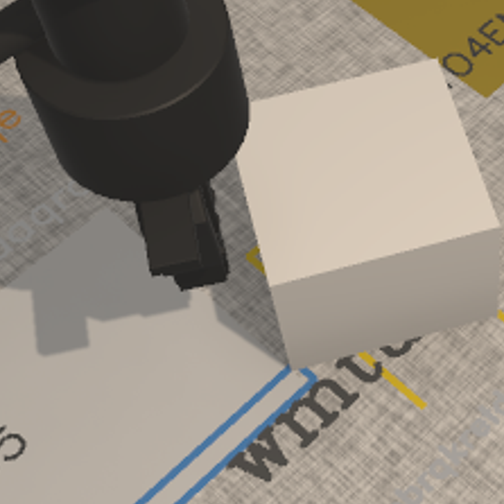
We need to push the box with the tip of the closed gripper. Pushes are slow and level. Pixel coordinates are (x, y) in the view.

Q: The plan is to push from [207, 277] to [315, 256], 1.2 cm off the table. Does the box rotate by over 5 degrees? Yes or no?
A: No

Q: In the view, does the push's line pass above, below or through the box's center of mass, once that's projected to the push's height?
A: Through it

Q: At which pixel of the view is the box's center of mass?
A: [364, 215]

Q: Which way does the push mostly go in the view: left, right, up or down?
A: right
